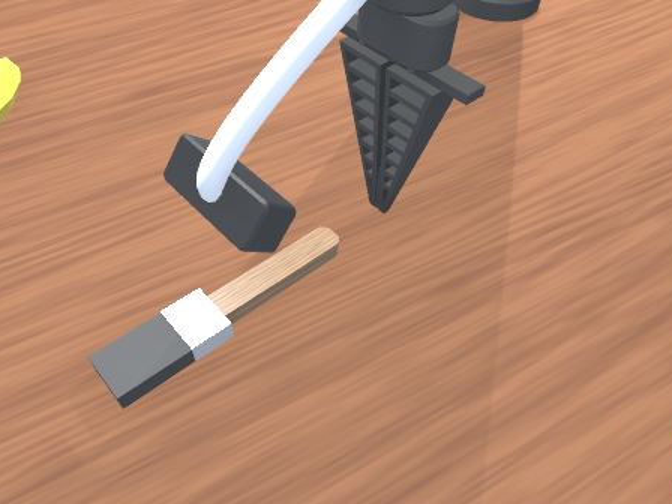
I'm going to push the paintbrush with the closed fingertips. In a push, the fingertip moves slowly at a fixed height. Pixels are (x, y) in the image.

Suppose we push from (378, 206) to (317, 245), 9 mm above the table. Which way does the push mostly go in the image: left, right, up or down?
left

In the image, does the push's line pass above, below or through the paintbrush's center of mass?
Through it

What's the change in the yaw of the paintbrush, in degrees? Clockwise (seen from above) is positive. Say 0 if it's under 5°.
0
